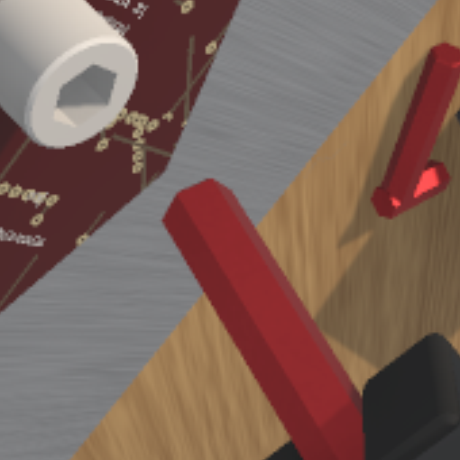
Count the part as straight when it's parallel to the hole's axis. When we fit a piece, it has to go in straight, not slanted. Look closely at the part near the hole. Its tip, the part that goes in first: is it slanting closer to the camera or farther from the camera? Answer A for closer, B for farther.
B
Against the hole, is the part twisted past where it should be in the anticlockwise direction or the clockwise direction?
clockwise
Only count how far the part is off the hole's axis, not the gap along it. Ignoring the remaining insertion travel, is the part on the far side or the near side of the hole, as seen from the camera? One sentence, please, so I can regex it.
It is on the near side.
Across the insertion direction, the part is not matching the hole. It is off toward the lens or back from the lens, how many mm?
Toward the lens, 1.8 mm.
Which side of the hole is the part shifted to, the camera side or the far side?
The camera side, 1.8 mm.
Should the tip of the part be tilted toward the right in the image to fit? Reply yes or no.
no
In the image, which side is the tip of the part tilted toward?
Right
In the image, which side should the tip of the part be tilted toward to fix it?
Left
